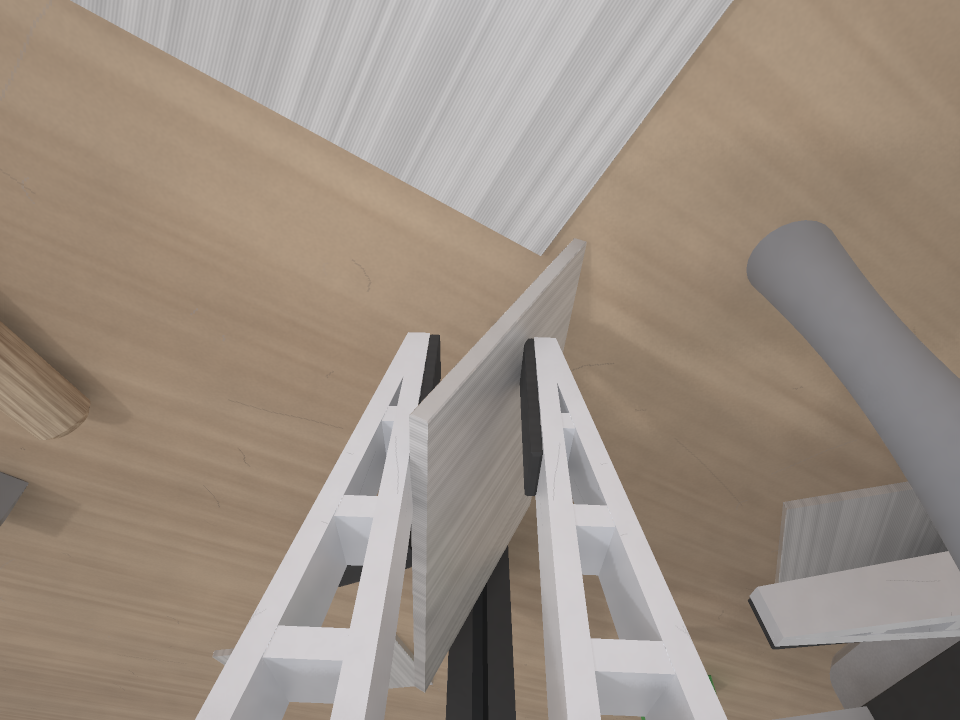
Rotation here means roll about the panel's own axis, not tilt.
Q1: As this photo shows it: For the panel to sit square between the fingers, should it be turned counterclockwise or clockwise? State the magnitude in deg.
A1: Counterclockwise, 26.7°
